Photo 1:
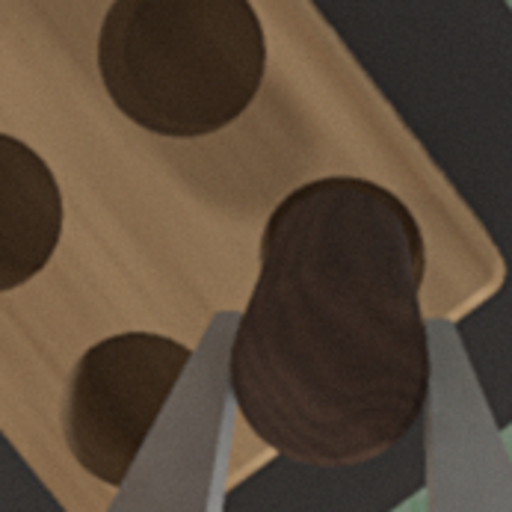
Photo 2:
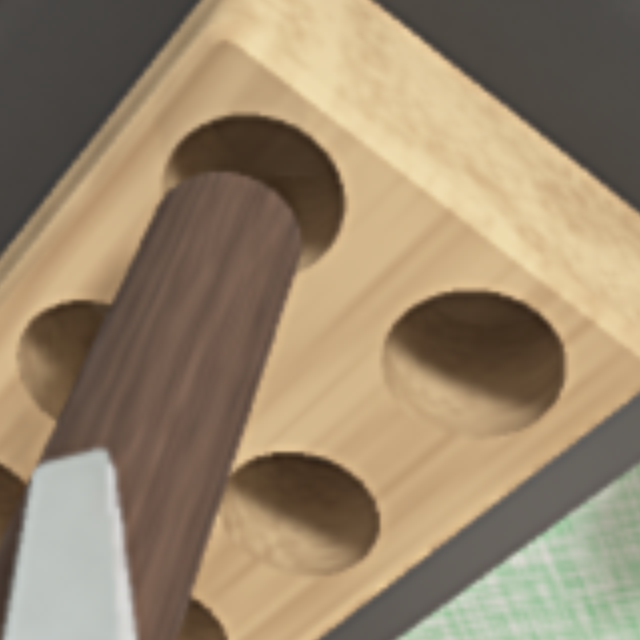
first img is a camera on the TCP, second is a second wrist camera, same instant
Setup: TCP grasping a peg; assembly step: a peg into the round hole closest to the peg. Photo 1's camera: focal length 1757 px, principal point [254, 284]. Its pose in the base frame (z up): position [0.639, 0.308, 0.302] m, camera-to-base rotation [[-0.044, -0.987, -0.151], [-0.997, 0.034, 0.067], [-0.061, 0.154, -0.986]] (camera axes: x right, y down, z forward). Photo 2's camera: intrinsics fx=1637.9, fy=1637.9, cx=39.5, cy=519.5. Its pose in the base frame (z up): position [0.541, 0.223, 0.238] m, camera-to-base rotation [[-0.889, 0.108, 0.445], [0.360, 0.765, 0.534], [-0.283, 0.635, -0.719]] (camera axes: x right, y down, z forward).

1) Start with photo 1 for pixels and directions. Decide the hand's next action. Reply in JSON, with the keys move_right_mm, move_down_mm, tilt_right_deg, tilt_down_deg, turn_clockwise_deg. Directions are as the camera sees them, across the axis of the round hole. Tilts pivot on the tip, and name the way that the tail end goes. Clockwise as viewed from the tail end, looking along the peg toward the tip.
{"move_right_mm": 0.1, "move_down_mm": 1.5, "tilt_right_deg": 0, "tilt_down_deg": 0, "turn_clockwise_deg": 0}
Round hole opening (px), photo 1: [341, 259]
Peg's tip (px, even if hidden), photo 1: [340, 256]
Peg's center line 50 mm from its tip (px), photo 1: [334, 320]
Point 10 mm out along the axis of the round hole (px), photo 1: [340, 269]
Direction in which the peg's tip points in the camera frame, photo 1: [0.06, -0.15, 0.99]
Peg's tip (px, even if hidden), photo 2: [226, 236]
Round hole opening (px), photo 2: [251, 200]
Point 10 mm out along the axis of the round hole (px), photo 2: [236, 240]
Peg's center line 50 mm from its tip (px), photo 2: [128, 487]
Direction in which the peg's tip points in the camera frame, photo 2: [0.28, -0.63, 0.72]
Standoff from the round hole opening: 8.6 mm
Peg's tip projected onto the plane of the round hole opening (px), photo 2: [240, 202]
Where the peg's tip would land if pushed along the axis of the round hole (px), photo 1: [341, 248]
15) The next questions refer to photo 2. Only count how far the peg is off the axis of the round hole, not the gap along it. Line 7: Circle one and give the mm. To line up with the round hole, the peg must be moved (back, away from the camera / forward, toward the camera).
Forward, toward the camera, 0.9 mm
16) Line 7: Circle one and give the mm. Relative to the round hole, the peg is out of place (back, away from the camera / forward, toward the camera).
Back, away from the camera, 0.9 mm
